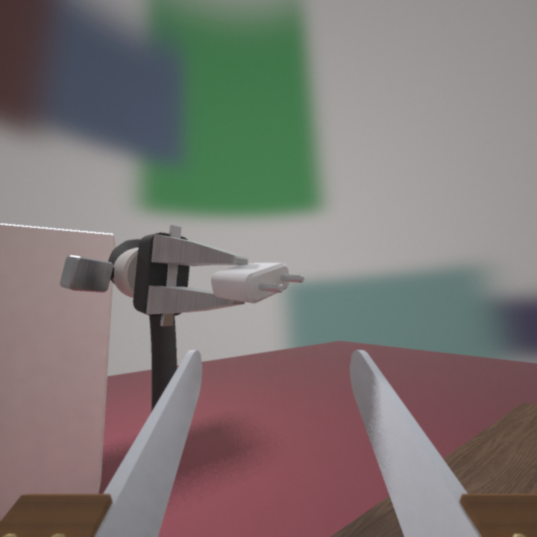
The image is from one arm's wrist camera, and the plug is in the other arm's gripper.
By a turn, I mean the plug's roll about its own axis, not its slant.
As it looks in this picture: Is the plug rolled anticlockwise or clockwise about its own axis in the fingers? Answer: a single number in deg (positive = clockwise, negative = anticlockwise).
-18.5

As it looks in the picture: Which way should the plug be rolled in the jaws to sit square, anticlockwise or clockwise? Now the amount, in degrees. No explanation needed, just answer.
clockwise, 18.5°

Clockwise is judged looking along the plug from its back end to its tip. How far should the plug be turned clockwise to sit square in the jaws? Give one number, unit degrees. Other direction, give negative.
-18.5

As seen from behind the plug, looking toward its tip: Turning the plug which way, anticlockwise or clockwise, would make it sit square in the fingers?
anticlockwise
